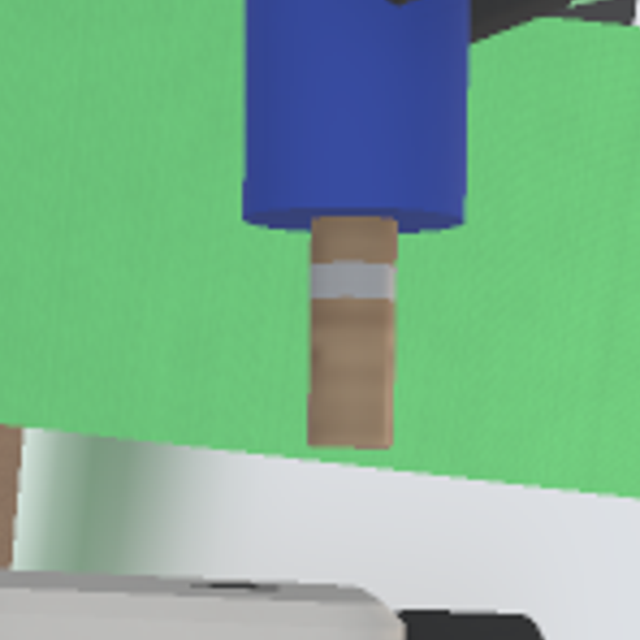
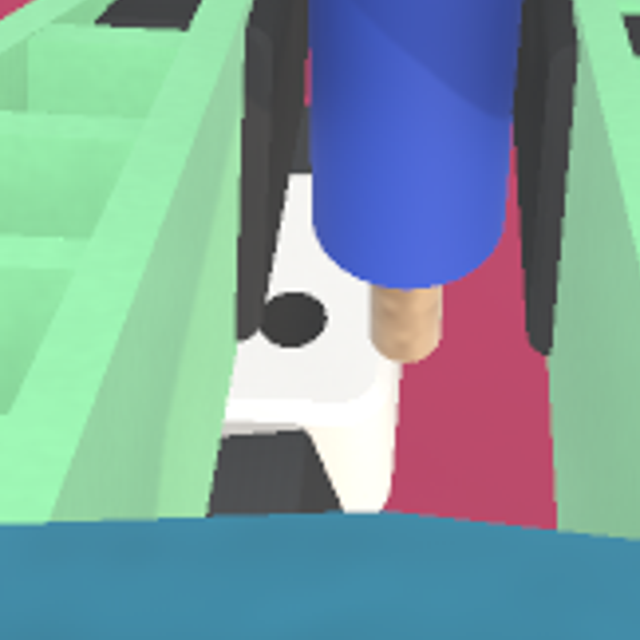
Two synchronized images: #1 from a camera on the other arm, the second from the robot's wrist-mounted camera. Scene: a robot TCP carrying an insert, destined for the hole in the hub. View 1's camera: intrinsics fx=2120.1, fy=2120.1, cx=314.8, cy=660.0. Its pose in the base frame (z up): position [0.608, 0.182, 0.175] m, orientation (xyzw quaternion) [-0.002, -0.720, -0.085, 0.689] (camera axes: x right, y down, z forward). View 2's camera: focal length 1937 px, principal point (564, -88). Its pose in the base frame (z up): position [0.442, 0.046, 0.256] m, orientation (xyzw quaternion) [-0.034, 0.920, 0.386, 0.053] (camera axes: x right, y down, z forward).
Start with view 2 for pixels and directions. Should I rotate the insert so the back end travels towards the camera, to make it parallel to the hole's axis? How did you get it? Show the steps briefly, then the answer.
Tip at (405, 335)
30 mm back along its center line: (413, 78)
If it were straight, that would be at (410, 88)
The difference has a component of 10.3 px away from the camera
At about 10.15 px/mm, that's 10.3 / 10.15 = 1.0 mm
Its back end leans asin(1.0 / 30) = 2° that way, so its tip points towards the camera
So: yes

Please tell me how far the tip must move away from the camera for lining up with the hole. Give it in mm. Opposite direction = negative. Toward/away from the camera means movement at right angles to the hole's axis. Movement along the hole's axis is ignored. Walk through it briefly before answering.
View 2: tip at (405, 335), hole at (292, 319)
View 1: tip at (350, 447), hole at (235, 586)
Let g be the gap along the axis, d the offset away from view 2's camera, and s the offset to the right in view 2
s ≈ 9.6 mm
In view 2 it looks -1.9 mm out along the axis: 0.59 g + 0.81 d - 0.04 s = -1.9
In view 1 it looks 9.7 mm out along the axis: 1.0 g - 0.01 d + 0.05 s = 9.7
Solving: g = 9.1 mm, d = -8.5 mm
So: +8.5

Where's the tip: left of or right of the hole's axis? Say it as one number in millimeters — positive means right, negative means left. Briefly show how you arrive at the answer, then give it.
Tip at (405, 335), hole at (292, 319)
Gap along the axis ≈ 9.2 mm
Pushed straight in, it lands at (403, 398)
Its miss has a component of 110.2 px right
Scale that way ≈ 11.54 px/mm
Offset = 110.2 / 11.54 = 9.5 mm
So: +9.5

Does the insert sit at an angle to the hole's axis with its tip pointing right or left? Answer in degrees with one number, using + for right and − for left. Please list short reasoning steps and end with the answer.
Tip at (405, 335)
30 mm back along its center line: (413, 78)
If it were straight, that would be at (410, 88)
The difference has a component of 3.1 px right
At about 13.81 px/mm, that's 3.1 / 13.81 = 0.2 mm
Its back end leans asin(0.2 / 30) = 0° that way
So: 0

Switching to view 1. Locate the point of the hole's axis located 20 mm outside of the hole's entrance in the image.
(250, 266)

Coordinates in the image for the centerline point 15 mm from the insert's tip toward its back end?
(353, 224)

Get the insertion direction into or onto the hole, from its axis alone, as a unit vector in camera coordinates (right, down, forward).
[-0.05, 1.00, 0.09]

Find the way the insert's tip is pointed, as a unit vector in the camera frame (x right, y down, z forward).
[-0.01, 1.00, 0.08]

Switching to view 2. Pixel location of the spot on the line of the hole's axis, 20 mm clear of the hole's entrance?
(286, 172)

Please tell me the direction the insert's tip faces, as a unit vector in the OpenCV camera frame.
[-0.07, 0.76, 0.64]

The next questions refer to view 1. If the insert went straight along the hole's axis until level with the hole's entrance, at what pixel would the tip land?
(343, 582)
